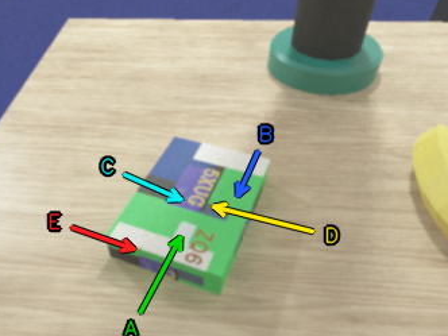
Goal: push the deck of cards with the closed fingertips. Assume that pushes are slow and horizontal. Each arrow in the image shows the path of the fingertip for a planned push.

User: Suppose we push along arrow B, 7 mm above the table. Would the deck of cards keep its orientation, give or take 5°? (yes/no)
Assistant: no
